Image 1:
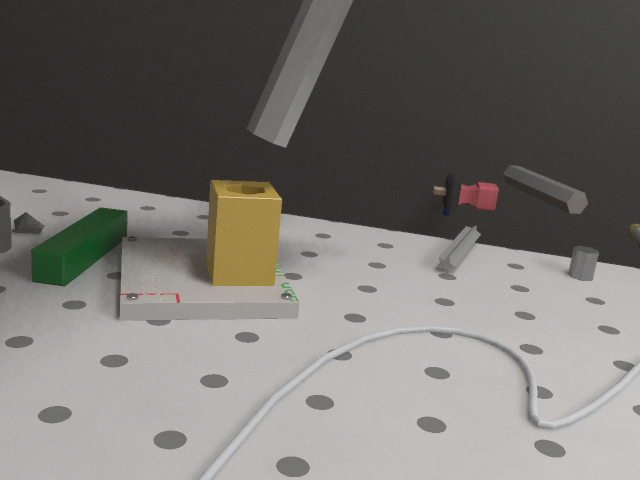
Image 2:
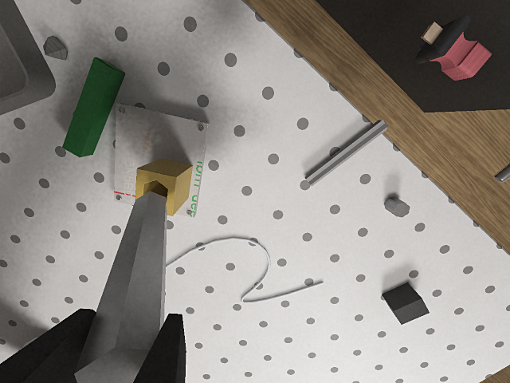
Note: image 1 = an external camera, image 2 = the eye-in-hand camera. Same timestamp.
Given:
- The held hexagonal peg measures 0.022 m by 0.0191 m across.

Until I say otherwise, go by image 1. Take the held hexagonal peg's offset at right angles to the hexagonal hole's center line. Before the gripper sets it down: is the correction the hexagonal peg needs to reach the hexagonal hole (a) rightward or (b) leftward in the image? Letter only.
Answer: b
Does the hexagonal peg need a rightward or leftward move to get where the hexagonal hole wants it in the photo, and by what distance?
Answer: Leftward, 8.7 mm
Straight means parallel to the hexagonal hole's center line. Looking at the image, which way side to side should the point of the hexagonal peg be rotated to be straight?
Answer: Right
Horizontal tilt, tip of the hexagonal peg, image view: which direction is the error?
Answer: Left
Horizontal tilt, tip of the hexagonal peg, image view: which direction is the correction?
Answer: Right
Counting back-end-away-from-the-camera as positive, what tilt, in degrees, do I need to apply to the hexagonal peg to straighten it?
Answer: -4 degrees
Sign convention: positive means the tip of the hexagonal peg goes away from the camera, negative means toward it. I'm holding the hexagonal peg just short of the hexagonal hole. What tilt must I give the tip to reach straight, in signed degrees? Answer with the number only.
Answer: 4
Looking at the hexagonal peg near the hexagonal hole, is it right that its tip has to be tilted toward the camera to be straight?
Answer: No
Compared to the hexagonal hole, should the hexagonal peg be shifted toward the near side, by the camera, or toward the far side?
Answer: Toward the near side, 3.1 mm.
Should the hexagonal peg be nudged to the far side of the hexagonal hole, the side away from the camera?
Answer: No
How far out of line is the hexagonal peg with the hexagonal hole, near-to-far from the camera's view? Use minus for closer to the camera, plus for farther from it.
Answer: +3.1 mm
